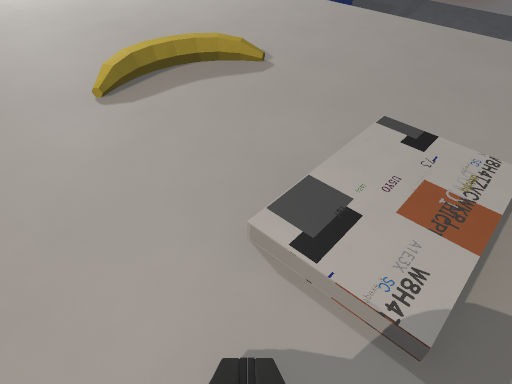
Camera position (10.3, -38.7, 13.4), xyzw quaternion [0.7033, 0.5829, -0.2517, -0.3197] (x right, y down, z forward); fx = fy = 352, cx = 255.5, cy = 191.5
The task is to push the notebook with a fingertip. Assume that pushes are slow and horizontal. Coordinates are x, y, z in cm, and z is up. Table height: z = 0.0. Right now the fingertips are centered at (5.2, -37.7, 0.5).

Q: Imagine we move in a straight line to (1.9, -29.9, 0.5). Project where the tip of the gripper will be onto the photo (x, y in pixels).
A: (404, 259)

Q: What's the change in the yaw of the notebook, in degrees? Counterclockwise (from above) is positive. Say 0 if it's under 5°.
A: 15

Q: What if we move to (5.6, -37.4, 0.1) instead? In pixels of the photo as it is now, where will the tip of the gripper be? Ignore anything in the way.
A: (259, 379)

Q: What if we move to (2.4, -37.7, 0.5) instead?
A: (235, 296)
